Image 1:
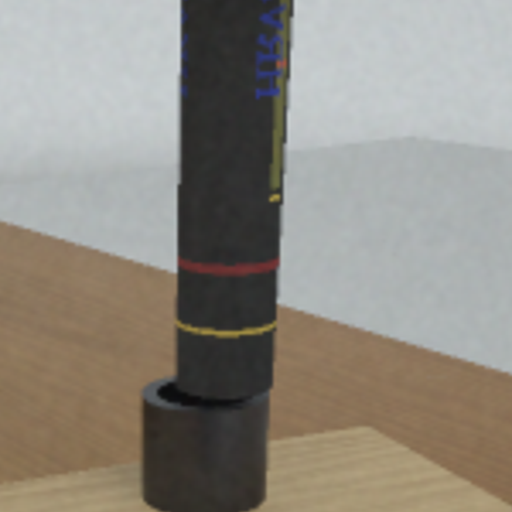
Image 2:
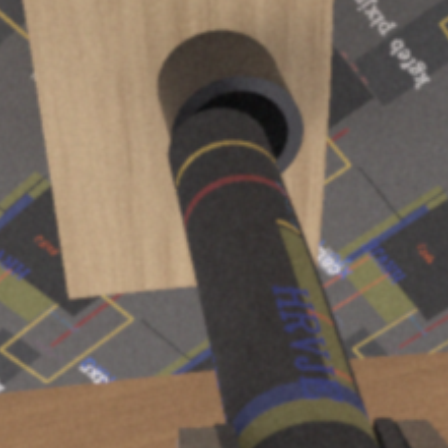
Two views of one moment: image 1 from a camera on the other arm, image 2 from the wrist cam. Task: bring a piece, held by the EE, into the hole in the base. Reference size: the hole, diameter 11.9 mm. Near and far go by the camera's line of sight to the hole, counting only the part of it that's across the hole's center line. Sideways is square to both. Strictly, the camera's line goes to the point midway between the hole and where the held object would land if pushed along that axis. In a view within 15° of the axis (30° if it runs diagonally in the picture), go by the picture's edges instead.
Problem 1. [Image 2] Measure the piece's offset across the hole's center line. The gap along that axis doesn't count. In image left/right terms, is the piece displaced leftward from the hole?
Yes
